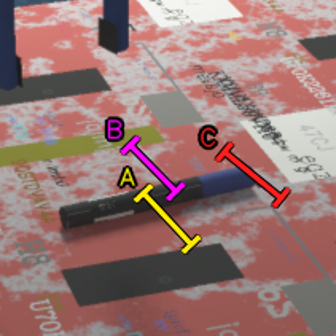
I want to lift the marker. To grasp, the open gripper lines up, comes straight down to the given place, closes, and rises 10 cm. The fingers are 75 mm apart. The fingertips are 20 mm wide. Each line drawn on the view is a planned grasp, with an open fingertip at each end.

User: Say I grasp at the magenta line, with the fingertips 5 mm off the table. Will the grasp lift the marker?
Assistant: No.
